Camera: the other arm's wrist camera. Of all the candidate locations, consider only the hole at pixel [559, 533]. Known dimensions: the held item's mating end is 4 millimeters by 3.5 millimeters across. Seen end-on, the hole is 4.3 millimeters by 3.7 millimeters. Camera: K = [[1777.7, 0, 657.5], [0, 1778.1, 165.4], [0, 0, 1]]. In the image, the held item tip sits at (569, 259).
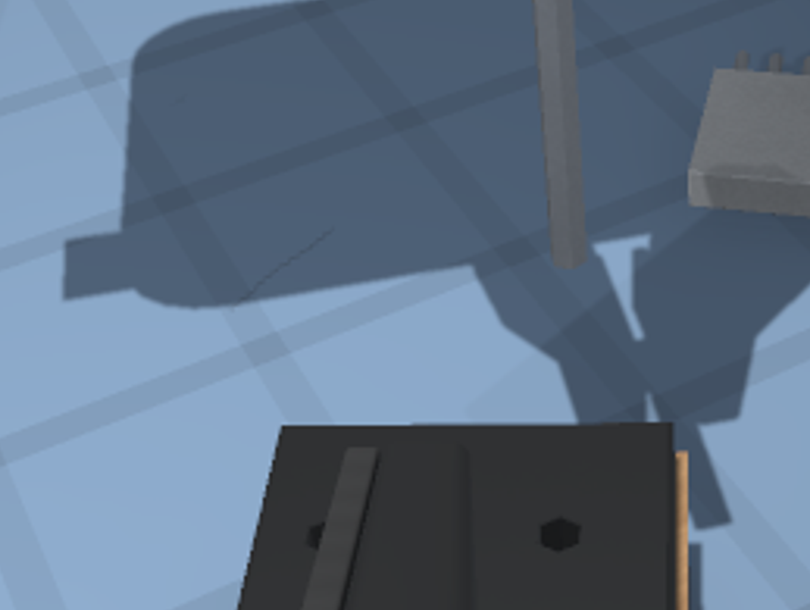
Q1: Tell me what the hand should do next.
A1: Turn the held item 14° clockwise, as seen from its rear end. Shift the held item 2.9 mm left and 29.6 mm to the near side. Then slide it straight in.
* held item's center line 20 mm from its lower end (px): (558, 103)
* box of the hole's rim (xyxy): [538, 517, 579, 550]
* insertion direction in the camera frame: [0.02, 0.79, 0.61]
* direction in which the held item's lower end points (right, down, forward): [0.02, 0.79, 0.61]
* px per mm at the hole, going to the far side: 8.2
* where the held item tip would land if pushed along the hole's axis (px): (573, 318)
